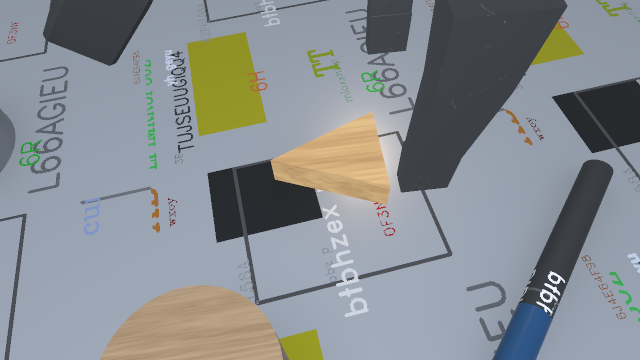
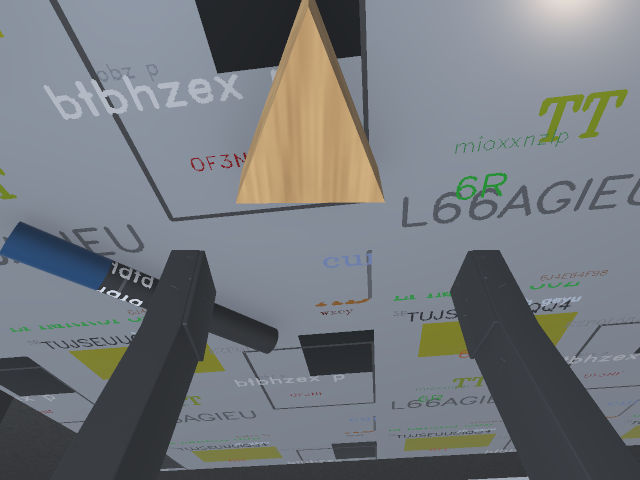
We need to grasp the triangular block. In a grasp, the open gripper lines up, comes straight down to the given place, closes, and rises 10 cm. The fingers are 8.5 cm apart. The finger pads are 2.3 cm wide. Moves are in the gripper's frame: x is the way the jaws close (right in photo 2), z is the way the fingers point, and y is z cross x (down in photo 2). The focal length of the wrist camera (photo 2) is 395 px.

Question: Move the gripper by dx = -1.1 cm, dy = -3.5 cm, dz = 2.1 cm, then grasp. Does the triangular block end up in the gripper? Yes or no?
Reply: No

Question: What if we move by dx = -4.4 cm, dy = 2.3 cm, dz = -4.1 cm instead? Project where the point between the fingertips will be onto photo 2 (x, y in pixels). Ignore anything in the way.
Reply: [197, 420]

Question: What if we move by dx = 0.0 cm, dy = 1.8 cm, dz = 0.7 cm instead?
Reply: [332, 287]

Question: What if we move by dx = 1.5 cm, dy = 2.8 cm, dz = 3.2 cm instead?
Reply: [362, 254]
